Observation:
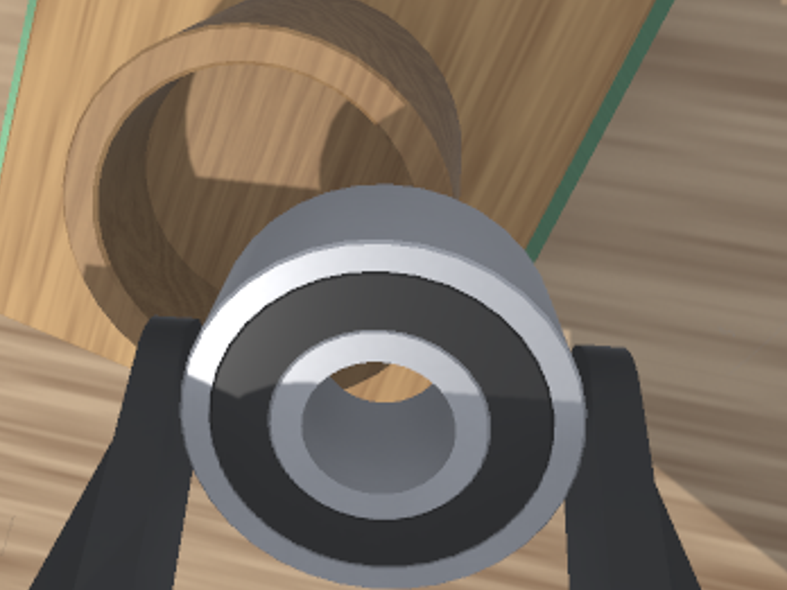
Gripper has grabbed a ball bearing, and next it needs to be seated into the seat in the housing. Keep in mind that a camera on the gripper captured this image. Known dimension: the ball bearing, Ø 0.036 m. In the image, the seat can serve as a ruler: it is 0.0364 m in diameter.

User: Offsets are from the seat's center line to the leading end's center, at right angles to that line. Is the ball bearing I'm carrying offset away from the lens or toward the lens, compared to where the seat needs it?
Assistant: It's offset away from the lens.
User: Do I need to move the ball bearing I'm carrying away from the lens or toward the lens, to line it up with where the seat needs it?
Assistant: I need to move it toward the lens.
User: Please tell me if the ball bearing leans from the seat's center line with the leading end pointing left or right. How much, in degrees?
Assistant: left, 3°
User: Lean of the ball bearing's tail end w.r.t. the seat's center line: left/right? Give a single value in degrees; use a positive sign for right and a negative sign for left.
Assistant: +3
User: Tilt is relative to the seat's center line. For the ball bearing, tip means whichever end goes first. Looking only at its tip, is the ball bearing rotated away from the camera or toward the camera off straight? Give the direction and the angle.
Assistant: Away from the camera, 3°
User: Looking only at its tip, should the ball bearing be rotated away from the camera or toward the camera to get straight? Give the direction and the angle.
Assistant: Toward the camera, 3°
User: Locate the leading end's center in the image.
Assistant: (382, 346)
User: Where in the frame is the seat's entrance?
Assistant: (251, 229)
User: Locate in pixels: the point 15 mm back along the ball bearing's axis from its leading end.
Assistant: (378, 425)
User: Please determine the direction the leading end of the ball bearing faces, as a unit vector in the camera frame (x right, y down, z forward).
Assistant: [0.10, -0.34, 0.94]
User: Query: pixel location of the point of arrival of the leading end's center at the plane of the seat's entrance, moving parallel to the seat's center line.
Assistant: (387, 322)
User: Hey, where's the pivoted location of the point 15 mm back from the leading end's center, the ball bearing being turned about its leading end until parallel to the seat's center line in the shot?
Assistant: (365, 429)
